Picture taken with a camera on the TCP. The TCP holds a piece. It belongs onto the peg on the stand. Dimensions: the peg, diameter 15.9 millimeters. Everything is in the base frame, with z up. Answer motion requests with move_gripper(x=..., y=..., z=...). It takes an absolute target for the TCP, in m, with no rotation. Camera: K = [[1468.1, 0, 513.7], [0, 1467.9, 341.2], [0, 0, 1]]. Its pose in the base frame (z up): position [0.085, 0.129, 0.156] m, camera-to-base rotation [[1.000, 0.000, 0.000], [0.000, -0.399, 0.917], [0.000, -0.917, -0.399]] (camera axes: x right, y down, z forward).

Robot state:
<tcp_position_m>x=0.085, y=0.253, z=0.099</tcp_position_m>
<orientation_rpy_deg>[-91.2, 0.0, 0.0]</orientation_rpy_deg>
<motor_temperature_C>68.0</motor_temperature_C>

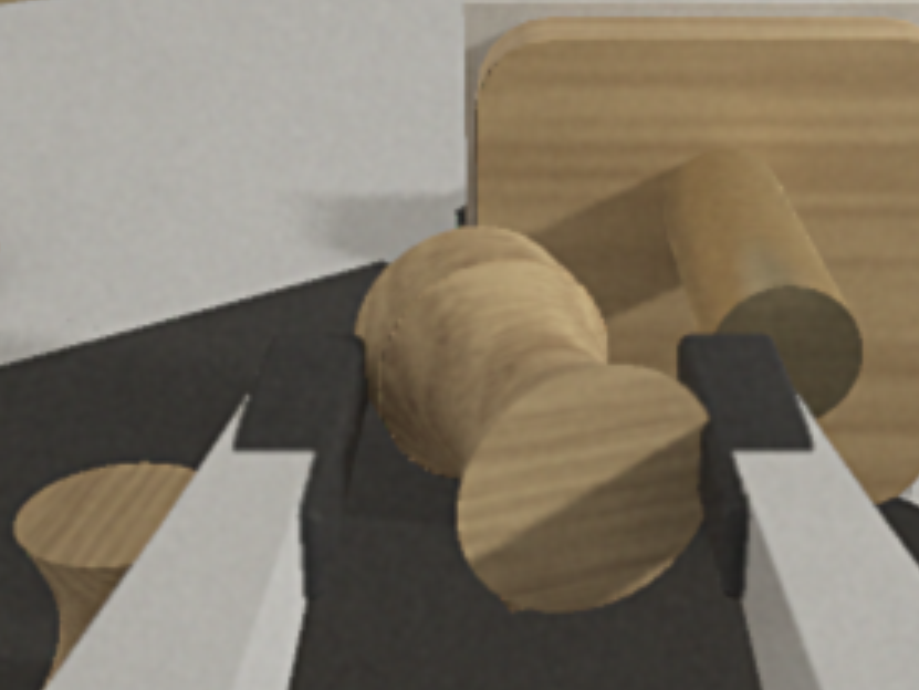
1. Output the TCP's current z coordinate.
0.099 m

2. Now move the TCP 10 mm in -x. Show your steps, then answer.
Now at x=0.085, y=0.253, z=0.099
Move by x=-0.010, y=0.000, z=0.000
x: 0.085 - 0.010 = 0.075
y: 0.253 + 0.000 = 0.253
z: 0.099 + 0.000 = 0.099
Answer: move_gripper(x=0.075, y=0.253, z=0.099)

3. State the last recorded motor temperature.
68.0 C

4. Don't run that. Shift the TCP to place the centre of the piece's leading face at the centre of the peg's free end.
move_gripper(x=0.117, y=0.258, z=0.094)
